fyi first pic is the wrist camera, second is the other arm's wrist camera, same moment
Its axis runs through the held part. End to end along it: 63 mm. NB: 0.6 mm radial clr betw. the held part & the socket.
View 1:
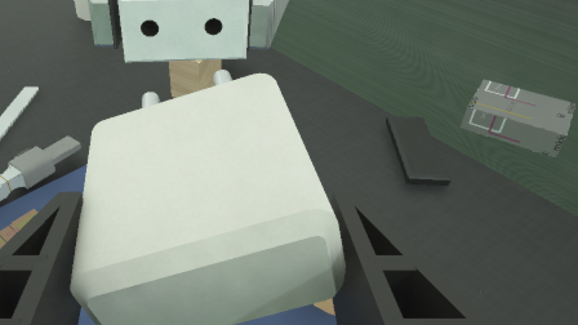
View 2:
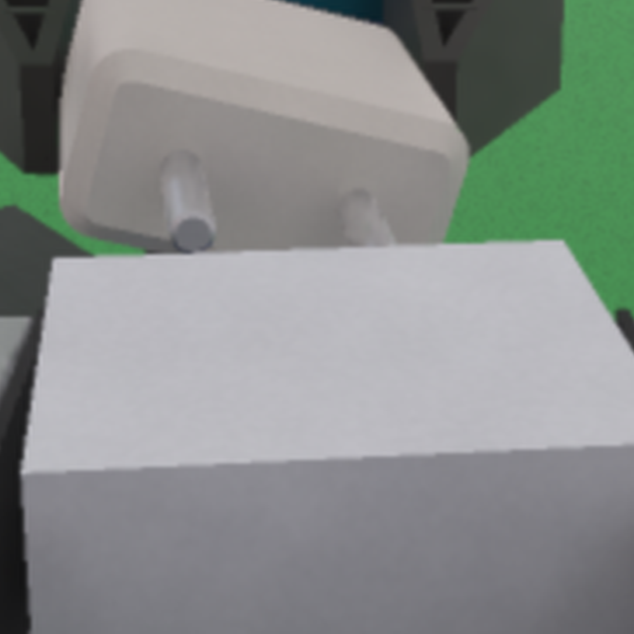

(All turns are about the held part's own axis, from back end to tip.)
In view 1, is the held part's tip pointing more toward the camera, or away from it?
Away

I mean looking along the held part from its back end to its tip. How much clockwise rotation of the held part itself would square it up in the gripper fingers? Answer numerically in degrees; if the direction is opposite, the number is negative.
16.1

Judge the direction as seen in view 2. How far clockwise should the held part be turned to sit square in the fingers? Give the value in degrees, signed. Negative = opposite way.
-16.1

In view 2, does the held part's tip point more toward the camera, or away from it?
Toward

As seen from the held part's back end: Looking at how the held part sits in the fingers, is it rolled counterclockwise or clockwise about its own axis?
Counterclockwise
